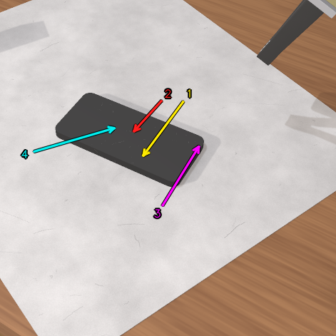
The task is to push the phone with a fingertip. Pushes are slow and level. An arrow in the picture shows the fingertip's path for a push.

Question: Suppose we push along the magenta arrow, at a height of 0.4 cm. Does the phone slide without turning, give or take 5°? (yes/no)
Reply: no
